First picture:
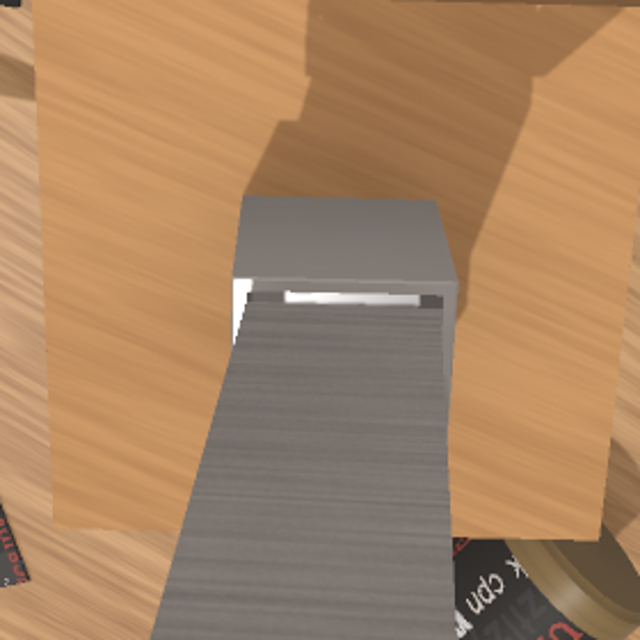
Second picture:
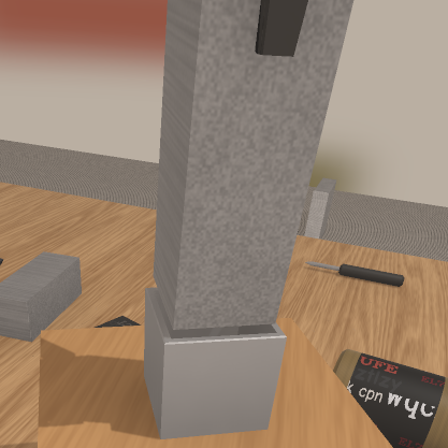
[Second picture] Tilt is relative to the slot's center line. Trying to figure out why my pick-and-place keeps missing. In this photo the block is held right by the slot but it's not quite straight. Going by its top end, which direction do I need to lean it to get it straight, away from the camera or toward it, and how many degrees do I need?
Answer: Away from the camera, 4°
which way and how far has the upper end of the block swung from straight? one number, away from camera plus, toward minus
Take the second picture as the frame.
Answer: -4°
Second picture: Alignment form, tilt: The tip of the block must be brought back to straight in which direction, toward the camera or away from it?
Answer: The tip must be brought back 4° toward the camera.
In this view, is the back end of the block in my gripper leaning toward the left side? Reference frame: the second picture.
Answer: No
